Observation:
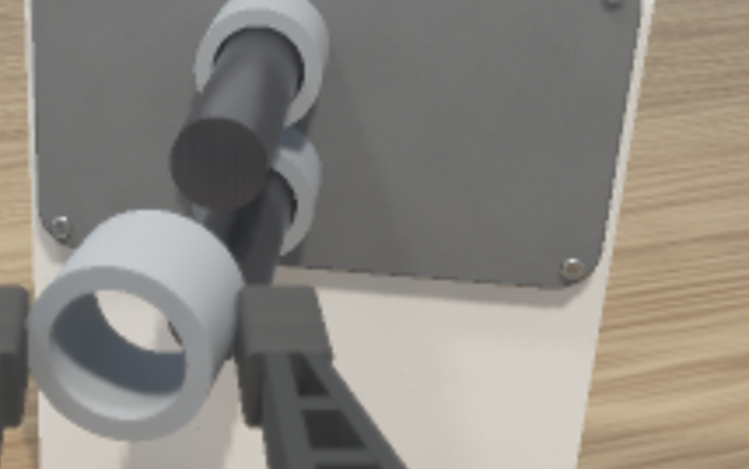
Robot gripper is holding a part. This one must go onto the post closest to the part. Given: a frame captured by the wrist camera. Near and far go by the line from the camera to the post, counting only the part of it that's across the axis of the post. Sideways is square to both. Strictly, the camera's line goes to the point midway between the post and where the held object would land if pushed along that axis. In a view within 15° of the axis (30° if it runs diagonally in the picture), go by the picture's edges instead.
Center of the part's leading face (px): [158, 293]
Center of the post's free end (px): [218, 164]
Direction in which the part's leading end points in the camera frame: [0.29, -0.42, 0.86]
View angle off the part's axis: 30 deg
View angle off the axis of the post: 22 deg
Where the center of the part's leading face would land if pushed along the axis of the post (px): [202, 192]
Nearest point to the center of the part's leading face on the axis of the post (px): [177, 261]
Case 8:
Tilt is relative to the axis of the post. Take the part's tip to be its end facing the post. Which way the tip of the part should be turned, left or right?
It should be turned to the left.
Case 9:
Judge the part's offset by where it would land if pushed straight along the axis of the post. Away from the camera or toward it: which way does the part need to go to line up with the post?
toward
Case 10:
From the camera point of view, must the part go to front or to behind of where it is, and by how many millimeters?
To front, 5 mm
